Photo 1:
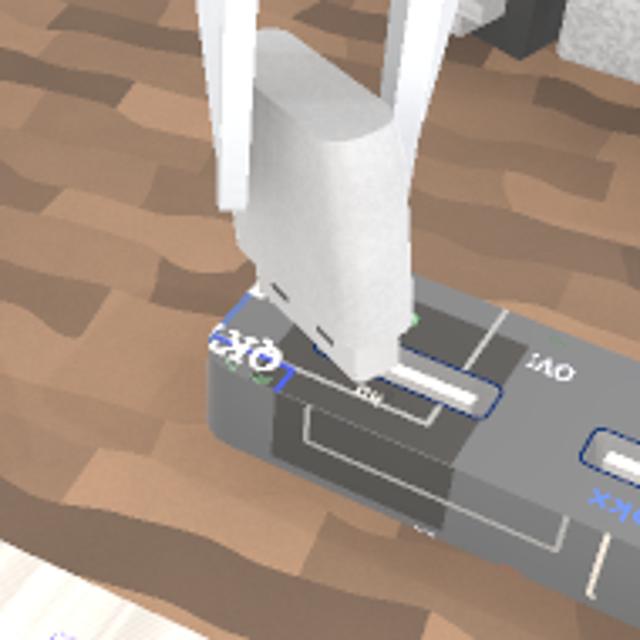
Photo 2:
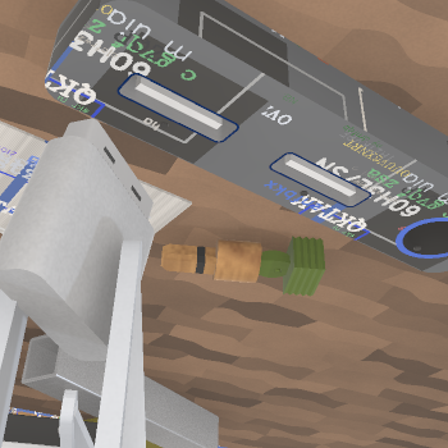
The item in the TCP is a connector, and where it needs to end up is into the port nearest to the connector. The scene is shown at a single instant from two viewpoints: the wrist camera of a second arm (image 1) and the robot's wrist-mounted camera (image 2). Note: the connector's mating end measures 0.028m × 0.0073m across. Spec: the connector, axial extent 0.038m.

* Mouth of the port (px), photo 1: (407, 368)
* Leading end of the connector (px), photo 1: (326, 324)
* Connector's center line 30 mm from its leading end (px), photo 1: (307, 138)
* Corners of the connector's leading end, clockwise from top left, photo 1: (255, 285), (298, 267), (403, 365), (357, 386)
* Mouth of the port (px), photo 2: (179, 109)
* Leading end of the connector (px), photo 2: (113, 165)
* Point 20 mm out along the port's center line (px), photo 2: (173, 181)
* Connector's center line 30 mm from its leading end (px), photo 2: (69, 281)
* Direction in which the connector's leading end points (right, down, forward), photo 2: [0.18, -0.70, 0.69]
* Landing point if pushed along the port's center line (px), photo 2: (120, 119)
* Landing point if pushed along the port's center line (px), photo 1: (319, 391)
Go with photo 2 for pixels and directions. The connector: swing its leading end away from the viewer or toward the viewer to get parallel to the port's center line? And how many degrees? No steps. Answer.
Toward, 3.6 deg
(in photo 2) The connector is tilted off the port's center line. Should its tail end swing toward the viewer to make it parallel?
No
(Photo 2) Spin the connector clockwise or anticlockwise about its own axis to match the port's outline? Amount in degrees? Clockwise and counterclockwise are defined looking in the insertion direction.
Anticlockwise, 30.4 deg
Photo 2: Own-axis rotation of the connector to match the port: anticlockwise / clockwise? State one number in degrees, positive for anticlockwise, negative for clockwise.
30.4
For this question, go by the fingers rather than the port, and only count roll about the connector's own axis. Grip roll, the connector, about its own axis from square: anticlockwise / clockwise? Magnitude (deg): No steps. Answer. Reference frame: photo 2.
Anticlockwise, 26.3 deg
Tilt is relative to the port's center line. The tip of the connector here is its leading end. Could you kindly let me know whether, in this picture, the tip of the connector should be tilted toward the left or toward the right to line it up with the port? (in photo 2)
The tip should be tilted toward the left.
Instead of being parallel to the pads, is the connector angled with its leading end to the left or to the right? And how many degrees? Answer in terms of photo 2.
Right, 8.6 deg
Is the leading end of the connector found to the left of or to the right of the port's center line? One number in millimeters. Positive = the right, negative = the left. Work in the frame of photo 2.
-13
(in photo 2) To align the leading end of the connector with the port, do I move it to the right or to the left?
Right
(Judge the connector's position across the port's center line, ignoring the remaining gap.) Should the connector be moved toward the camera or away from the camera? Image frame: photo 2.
toward the camera
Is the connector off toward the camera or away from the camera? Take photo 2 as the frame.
away from the camera
